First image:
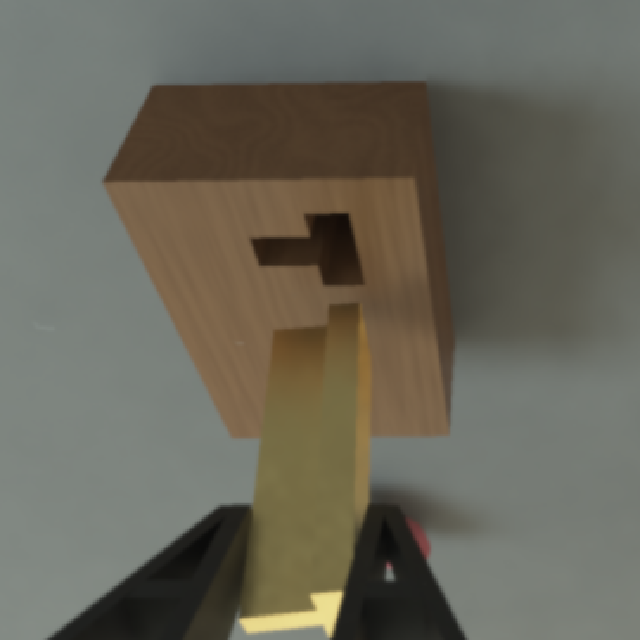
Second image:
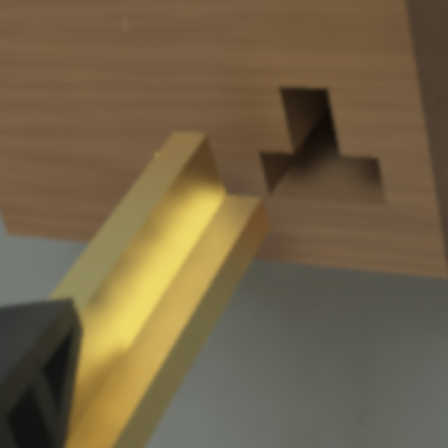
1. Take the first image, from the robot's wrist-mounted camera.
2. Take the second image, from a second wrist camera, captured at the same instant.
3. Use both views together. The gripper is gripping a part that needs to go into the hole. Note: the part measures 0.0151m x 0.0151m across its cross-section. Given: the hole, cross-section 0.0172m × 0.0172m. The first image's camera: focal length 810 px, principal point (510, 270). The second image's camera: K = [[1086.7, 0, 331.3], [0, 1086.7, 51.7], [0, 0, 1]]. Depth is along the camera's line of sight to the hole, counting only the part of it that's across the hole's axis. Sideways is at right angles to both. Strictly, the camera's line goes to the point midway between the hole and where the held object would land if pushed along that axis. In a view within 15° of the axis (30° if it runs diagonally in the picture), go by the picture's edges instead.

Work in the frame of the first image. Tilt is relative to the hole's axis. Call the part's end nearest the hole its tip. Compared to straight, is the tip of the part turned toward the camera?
No

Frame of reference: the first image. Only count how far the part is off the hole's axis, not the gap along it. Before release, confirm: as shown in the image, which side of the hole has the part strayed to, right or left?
Right

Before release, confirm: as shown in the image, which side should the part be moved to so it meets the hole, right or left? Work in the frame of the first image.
Left

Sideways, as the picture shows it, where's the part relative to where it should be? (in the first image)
Too far right

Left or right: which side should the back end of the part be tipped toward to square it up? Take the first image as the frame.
Left

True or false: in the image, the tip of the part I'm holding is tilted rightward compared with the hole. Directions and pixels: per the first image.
False

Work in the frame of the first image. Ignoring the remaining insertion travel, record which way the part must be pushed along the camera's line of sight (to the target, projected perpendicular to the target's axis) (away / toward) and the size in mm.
Toward, 11.8 mm

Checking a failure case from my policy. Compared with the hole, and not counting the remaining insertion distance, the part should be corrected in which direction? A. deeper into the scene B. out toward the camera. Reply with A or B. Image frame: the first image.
B
